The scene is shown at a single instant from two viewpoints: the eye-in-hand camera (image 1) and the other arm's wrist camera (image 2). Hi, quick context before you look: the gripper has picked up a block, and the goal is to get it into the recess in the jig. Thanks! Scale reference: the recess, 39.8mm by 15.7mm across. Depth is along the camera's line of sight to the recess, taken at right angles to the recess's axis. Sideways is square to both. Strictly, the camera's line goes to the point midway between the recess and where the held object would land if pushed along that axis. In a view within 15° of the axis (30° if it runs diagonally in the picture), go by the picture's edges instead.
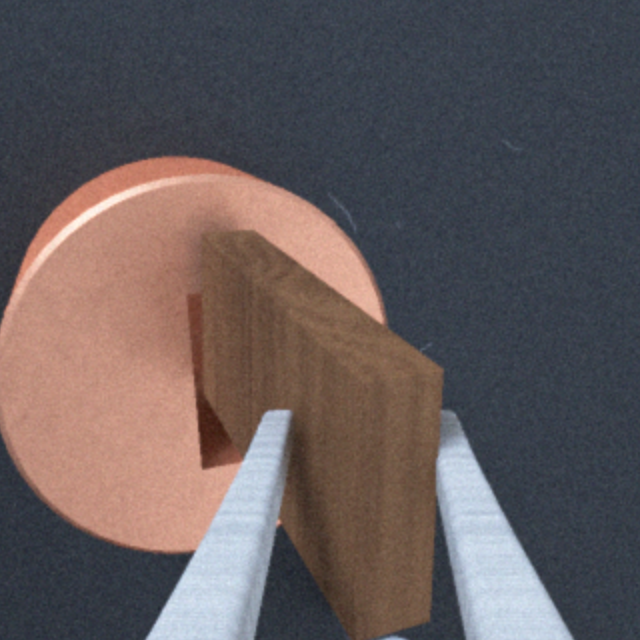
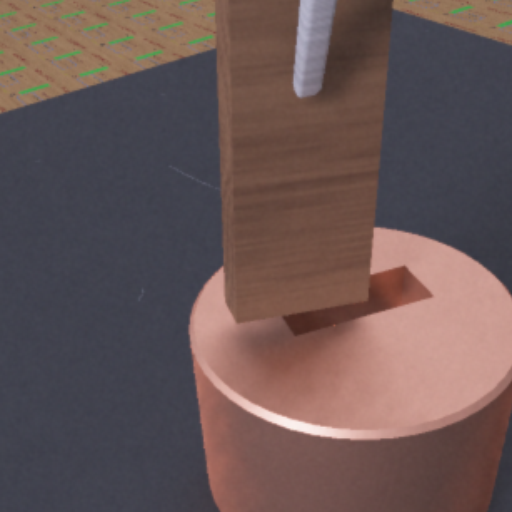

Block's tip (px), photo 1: (228, 311)
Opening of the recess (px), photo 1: (230, 378)
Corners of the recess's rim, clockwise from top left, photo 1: (186, 294), (259, 285), (271, 456), (201, 470)
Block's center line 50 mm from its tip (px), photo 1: (312, 410)
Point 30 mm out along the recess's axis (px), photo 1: (259, 430)
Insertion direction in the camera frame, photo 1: [-0.33, -0.14, 0.93]
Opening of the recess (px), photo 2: (352, 299)
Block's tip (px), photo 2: (296, 301)
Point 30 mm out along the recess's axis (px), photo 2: (356, 199)
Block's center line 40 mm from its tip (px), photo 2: (299, 152)
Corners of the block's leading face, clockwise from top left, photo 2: (224, 302), (350, 280), (367, 301), (236, 324)
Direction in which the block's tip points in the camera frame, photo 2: [0.03, 0.84, 0.53]
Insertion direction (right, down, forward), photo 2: [0.08, 0.78, 0.62]
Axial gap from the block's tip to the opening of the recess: 4.3 mm
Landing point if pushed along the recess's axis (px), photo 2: (296, 314)
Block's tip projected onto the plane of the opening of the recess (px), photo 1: (224, 306)

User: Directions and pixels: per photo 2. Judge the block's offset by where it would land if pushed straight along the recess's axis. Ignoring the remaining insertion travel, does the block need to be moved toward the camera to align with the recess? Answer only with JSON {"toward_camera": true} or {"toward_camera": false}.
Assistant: {"toward_camera": false}

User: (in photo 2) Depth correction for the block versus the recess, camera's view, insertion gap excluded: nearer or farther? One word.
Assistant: farther

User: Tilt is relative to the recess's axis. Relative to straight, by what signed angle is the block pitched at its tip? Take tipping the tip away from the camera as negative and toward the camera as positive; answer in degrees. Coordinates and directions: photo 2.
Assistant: +6°

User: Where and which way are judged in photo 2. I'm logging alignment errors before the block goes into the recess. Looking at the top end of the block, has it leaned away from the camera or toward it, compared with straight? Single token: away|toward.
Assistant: away

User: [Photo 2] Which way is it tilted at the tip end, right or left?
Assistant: left

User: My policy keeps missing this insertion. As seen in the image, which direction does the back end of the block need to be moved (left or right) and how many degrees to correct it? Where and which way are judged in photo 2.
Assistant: Left, 2 degrees

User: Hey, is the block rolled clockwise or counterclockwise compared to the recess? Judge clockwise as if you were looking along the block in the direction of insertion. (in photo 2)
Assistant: Clockwise

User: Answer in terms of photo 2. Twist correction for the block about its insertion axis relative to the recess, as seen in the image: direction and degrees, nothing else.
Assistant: counterclockwise 3°
